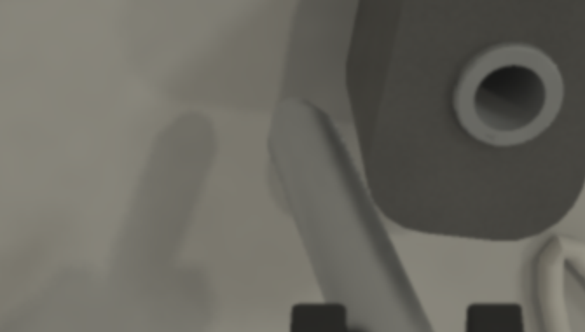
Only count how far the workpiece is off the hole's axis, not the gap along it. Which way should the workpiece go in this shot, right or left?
It should go right.
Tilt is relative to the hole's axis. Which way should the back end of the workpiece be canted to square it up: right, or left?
It should be canted left.
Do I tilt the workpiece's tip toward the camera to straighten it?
No.
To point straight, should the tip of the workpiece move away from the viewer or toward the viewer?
away
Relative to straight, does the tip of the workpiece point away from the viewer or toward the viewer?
toward
